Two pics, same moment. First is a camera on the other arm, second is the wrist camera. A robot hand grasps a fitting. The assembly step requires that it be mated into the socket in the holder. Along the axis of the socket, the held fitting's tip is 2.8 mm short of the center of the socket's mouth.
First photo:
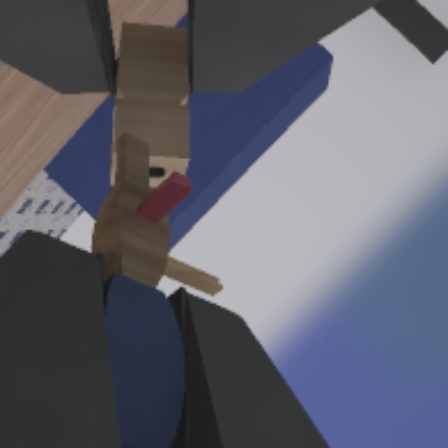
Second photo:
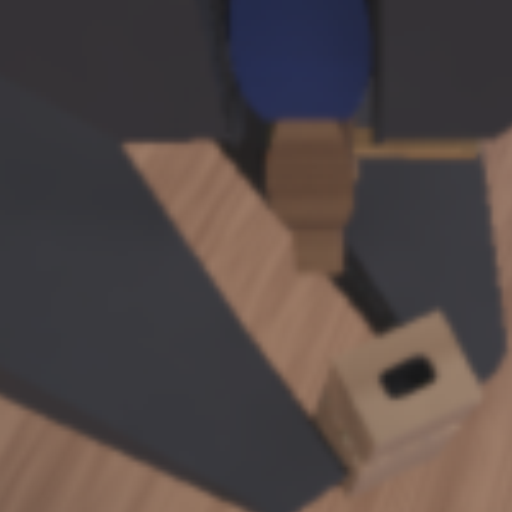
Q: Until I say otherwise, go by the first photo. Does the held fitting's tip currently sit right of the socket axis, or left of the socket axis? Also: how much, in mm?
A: left, 2 mm
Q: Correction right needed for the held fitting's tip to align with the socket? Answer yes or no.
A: yes
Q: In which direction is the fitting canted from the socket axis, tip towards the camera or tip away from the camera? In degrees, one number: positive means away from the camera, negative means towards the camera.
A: +13.9
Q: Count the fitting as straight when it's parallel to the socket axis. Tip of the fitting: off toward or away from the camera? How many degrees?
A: Away, 13.9°
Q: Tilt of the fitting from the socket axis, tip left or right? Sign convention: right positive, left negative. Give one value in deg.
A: -0.6
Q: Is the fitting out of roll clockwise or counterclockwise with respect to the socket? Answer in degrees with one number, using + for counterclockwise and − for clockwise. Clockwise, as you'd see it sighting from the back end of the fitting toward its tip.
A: -28.1
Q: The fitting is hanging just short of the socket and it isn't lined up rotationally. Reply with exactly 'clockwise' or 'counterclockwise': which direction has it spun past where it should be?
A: clockwise
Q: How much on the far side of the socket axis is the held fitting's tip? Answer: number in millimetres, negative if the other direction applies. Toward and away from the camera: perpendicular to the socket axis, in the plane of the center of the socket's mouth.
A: -10
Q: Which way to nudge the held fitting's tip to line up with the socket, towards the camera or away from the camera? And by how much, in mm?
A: away, 10 mm
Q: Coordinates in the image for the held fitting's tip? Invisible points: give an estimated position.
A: (133,143)
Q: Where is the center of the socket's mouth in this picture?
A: (148,171)
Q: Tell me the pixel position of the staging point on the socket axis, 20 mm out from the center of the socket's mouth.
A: (145,323)
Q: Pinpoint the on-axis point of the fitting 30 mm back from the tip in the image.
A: (128,391)
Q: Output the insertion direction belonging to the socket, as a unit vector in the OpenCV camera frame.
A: [-0.01, -0.95, 0.32]
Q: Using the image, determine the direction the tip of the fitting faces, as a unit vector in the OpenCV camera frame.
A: [-0.04, -0.84, 0.54]
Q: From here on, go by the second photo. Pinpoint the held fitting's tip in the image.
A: (319,264)
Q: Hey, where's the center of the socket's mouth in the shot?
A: (408,376)
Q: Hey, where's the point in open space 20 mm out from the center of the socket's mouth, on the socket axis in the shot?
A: (453,292)
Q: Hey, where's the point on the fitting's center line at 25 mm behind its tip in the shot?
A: (304,47)
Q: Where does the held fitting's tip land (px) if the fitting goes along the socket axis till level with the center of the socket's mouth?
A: (316,277)
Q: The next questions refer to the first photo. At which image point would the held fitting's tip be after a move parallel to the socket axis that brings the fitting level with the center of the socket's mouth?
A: (134,123)
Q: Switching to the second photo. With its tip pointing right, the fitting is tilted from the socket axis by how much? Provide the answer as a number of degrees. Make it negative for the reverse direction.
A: +10.4
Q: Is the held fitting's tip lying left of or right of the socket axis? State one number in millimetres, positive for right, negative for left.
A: -9
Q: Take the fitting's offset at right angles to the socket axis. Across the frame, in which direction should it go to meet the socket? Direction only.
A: right
